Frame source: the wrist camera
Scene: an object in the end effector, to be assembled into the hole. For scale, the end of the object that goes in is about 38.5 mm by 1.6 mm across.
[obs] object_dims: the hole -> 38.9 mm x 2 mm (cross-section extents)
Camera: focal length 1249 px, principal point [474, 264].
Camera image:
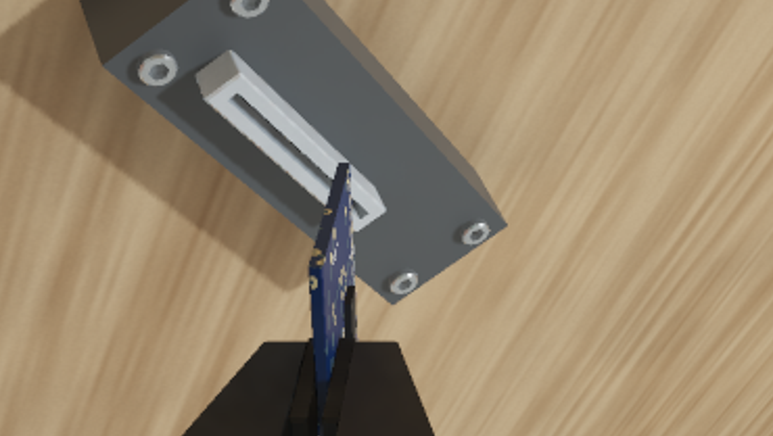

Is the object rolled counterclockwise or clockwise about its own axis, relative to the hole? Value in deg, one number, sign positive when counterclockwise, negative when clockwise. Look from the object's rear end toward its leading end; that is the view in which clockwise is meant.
-33

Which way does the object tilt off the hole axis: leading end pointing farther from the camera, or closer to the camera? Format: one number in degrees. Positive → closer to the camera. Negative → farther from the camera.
-30

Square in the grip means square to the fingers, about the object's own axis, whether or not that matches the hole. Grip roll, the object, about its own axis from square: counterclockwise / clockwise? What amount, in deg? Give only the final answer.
0°

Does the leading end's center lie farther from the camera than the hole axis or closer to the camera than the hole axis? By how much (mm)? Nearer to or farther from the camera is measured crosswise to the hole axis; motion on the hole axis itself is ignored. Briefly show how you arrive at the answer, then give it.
Leading end at [350, 291], hole at [303, 161]
Gap along the axis ≈ 32.7 mm
Pushed straight in, it lands at [281, 140]
Its miss has a component of 27.9 px closer to the camera
Scale that way ≈ 4.48 px/mm
Offset = 27.9 / 4.48 = 6.2 mm
Final answer: Closer, 6.2 mm

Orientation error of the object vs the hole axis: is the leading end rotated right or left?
Right

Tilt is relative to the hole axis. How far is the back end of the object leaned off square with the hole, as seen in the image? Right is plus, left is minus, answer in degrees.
-15°
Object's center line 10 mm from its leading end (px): [343, 324]
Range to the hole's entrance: 20.2 cm
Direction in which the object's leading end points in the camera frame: [0.00, -0.42, 0.91]
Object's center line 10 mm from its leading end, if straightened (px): [374, 344]
